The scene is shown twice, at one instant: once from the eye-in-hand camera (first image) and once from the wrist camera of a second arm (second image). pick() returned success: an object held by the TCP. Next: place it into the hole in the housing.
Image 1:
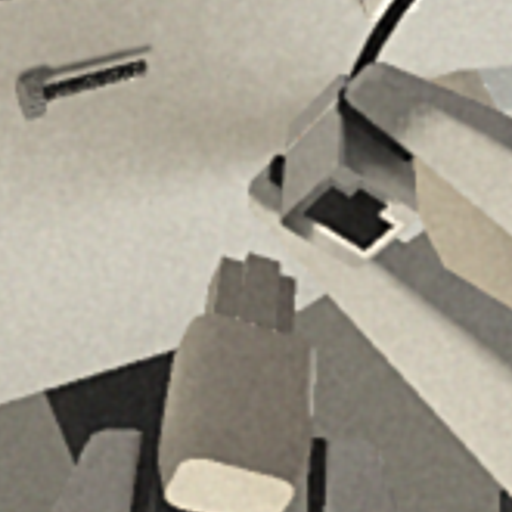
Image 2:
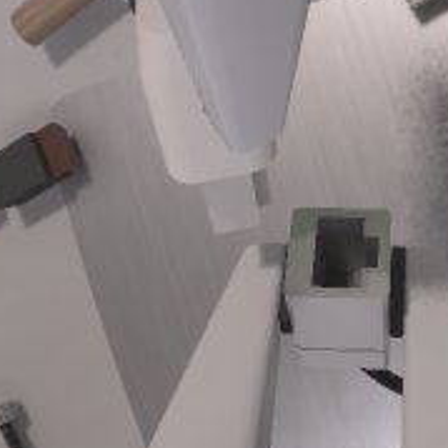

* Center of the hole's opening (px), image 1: [348, 219]
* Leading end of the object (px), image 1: [252, 280]
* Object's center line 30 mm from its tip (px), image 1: [234, 441]
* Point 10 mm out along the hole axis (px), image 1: [348, 267]
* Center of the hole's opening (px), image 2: [338, 251]
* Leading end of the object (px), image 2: [232, 199]
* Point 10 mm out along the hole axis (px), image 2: [334, 210]
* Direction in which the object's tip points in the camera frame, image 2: [-0.02, 0.63, 0.78]
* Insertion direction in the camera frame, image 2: [0.00, 0.61, 0.79]
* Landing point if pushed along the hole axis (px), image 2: [236, 216]
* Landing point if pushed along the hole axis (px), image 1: [254, 260]
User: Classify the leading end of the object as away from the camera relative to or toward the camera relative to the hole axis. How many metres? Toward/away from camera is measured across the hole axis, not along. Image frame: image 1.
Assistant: Away, 0.0094 m
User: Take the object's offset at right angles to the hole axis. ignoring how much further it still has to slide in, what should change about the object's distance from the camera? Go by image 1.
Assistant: make it closer
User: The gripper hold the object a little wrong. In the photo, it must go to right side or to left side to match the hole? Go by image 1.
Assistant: Right side
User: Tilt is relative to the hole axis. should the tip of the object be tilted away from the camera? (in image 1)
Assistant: no
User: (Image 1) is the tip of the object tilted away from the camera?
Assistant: yes
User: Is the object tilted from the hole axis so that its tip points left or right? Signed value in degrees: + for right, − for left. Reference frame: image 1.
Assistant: 1
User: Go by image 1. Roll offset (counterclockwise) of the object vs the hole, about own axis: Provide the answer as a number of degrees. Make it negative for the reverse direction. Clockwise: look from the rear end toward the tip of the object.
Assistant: 17
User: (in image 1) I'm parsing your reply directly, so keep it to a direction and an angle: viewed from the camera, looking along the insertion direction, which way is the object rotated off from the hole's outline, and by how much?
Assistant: counterclockwise 17°
